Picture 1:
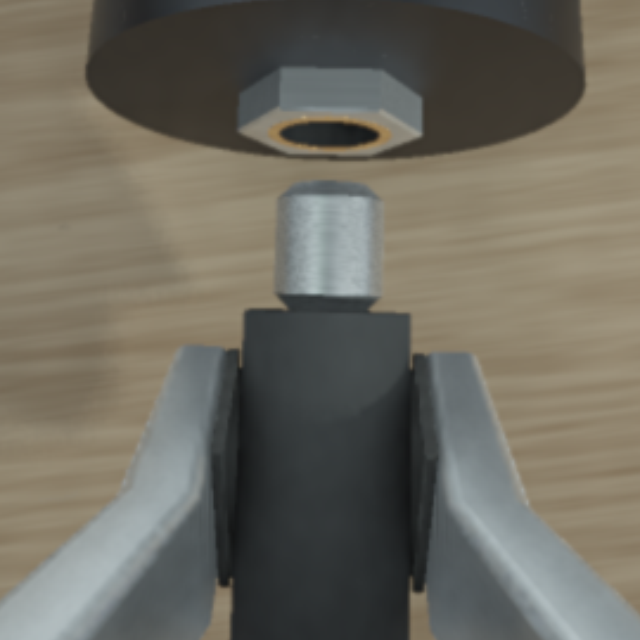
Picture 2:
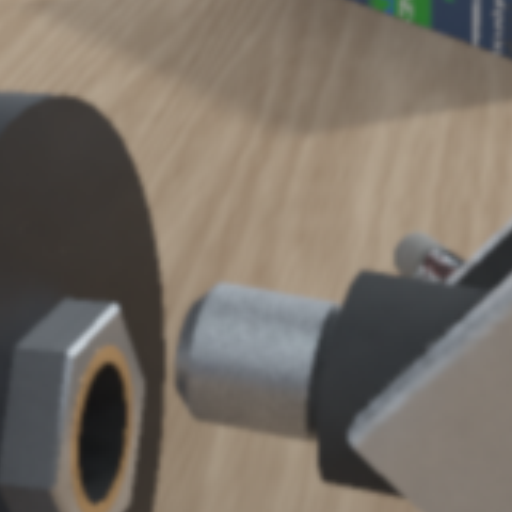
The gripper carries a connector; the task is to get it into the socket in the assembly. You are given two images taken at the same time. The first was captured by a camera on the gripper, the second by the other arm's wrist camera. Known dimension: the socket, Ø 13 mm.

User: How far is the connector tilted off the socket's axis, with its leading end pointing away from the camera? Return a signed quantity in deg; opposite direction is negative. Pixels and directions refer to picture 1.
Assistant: -5
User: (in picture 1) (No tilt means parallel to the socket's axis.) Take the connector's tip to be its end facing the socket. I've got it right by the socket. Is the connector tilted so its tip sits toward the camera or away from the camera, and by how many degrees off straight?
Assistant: Tip toward the camera, 5°
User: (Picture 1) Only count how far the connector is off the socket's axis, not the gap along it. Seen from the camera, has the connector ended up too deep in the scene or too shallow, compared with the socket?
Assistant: Too shallow
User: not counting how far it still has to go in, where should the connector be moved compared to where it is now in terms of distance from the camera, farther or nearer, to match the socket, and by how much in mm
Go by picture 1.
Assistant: farther, 9 mm
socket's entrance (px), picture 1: (329, 135)
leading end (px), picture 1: (330, 185)
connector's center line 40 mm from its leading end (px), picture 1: (321, 566)
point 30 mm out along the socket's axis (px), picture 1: (323, 382)
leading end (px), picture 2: (190, 348)
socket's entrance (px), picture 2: (102, 433)
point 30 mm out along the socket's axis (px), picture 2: (430, 467)
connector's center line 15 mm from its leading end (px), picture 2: (357, 378)
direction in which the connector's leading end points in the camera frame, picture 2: [-0.96, -0.18, 0.21]
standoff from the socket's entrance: 9 mm
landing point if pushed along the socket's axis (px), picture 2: (98, 339)
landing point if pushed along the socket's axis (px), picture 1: (332, 114)
